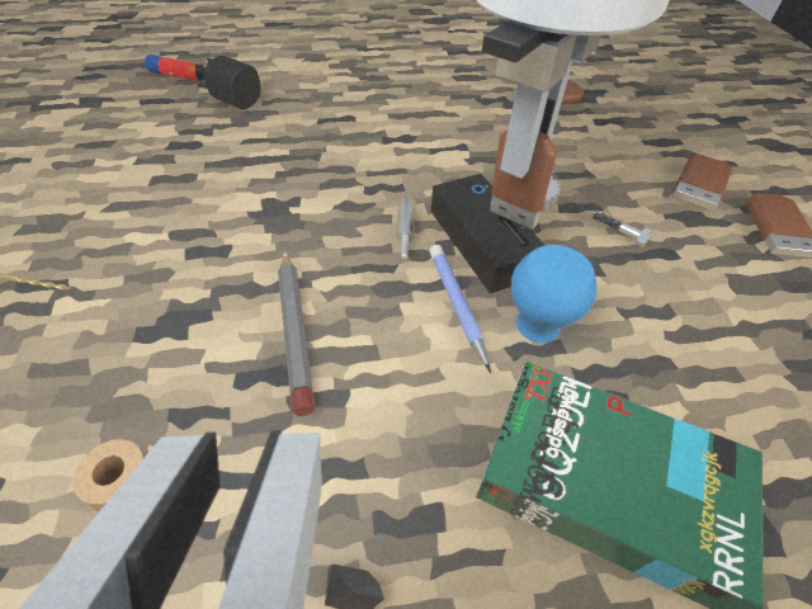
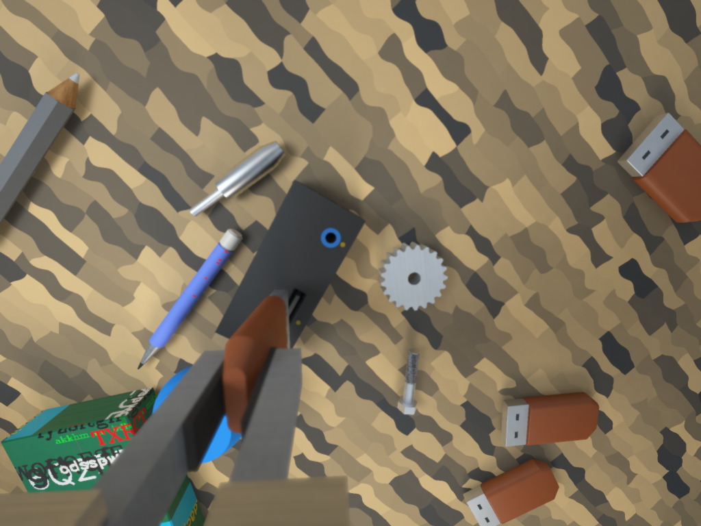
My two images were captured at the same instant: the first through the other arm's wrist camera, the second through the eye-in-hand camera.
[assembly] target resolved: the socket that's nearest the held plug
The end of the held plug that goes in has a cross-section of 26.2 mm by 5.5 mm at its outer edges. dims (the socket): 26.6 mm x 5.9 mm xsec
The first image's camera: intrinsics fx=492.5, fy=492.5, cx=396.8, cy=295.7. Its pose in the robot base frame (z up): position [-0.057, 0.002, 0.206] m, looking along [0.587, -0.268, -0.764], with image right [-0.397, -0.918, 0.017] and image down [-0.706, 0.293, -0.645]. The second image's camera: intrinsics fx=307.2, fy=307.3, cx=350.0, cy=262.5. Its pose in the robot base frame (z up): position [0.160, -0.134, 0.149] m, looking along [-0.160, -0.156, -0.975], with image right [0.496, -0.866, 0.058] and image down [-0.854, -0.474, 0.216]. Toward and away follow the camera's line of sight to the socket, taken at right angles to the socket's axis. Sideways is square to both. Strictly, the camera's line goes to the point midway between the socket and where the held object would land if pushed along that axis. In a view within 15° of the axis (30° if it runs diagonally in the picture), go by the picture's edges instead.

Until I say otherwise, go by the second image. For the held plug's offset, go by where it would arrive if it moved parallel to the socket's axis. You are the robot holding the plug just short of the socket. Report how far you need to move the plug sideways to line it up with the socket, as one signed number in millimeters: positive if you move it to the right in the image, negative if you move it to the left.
+1.2 mm
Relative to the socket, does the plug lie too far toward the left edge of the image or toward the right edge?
It lies too far toward the left edge.
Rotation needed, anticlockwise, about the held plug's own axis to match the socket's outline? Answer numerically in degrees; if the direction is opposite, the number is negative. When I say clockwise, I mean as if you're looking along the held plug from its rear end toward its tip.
-30
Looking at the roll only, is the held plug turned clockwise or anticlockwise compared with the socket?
anticlockwise
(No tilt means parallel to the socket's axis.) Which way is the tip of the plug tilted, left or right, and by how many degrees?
Right, 3 degrees
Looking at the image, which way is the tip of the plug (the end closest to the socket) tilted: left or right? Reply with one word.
right
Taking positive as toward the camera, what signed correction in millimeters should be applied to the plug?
-1.7 mm
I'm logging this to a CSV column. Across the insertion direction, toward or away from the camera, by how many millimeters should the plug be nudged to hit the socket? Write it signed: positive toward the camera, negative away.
-1.7
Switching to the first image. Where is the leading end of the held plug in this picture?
(513, 217)
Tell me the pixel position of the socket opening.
(513, 230)
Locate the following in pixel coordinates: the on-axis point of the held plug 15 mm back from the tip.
(517, 195)
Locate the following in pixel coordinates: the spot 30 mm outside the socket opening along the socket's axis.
(525, 186)
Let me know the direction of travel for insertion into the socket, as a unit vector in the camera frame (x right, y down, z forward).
[-0.02, 0.64, 0.76]
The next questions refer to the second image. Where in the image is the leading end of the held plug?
(282, 320)
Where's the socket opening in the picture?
(286, 316)
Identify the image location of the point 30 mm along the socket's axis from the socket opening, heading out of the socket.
(274, 349)
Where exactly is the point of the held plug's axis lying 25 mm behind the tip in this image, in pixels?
(266, 348)
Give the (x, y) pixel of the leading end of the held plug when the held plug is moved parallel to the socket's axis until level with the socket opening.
(285, 312)
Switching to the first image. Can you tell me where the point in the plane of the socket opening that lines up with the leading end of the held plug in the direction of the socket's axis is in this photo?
(510, 229)
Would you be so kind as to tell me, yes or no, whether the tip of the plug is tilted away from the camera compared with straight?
Yes
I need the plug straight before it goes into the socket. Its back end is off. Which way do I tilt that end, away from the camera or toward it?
Away from the camera.
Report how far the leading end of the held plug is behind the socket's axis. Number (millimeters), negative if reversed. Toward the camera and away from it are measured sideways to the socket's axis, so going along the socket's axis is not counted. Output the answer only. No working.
0.2
